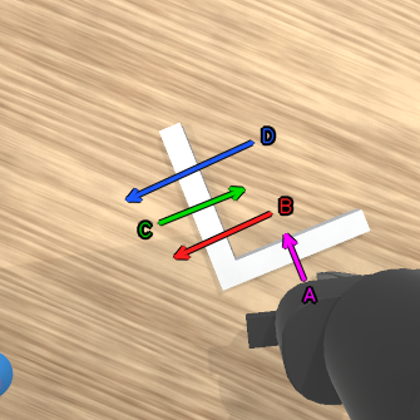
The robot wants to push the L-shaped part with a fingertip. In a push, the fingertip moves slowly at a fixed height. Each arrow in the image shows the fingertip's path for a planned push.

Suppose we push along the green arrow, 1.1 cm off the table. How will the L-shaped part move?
It slides, and turns clockwise by about 25° (seen from above).
